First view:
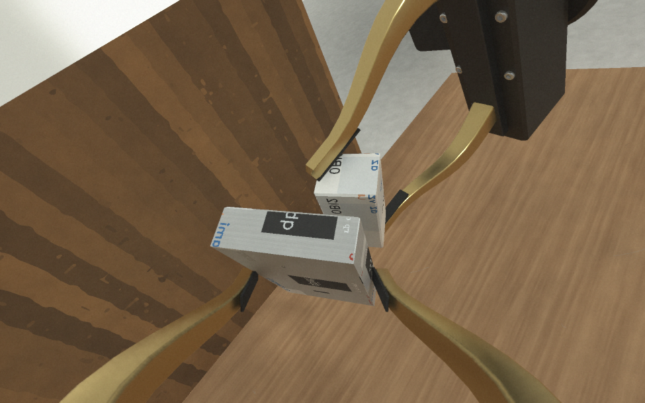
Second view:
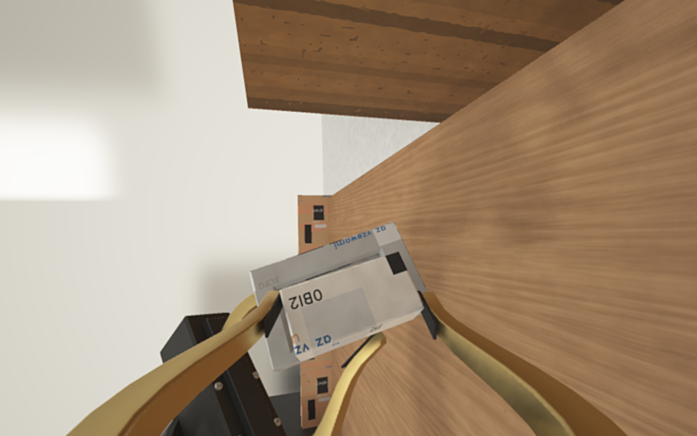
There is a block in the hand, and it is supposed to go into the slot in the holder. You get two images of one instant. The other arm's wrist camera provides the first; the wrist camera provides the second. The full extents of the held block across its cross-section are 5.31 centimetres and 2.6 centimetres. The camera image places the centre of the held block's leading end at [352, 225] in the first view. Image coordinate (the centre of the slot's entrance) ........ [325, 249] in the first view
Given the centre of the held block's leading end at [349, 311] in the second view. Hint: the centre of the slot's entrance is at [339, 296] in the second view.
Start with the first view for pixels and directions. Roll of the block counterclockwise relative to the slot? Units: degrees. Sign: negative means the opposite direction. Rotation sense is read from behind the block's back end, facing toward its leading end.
-1
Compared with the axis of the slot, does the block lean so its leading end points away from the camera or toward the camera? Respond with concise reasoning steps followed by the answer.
Leading end at [352, 225]
20 mm back along its center line: [357, 190]
If it were straight, that would be at [358, 189]
The difference has a component of 1.4 px away from the camera
At about 0.94 px/mm, that's 1.4 / 0.94 = 1.5 mm
Its back end leans asin(1.5 / 20) = 4° that way, so its leading end points toward the camera
So: Toward
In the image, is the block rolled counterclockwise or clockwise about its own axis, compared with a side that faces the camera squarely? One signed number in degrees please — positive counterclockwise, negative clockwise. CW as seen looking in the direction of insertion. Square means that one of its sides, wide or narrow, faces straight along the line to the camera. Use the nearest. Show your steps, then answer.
Across its leading end, its midline runs from [328, 223] to [378, 226]
Square to the camera, that would run from [328, 221] to [378, 228]
So it's rolled about 11° clockwise
So: -11
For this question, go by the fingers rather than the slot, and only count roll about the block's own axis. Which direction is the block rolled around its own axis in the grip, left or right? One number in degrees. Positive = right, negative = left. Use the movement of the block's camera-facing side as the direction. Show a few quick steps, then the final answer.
Across its leading end, its midline runs from [328, 223] to [378, 226]
Square in the fingers, that would run from [331, 227] to [376, 222]
So it's rolled about 21° right
So: 21
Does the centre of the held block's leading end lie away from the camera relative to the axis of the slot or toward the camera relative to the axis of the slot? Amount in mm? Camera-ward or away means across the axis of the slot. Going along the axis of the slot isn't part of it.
Toward, 1.4 mm
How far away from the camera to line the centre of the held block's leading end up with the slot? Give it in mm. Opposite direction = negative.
1.4
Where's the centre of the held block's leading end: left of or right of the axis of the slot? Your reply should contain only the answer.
Right
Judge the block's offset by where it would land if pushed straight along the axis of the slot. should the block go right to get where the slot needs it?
no
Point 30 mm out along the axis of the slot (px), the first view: [335, 193]
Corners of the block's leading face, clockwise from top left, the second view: [288, 305], [389, 271], [410, 318], [302, 359]
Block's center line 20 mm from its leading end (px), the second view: [351, 300]
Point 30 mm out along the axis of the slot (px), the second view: [337, 281]
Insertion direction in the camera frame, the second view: [0.00, 0.45, 0.90]
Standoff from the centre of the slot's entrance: 13.8 mm
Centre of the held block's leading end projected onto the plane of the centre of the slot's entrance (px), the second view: [349, 316]
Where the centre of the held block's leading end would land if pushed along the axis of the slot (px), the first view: [348, 252]
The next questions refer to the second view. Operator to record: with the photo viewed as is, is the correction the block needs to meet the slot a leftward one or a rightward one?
Leftward
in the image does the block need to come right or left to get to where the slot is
left
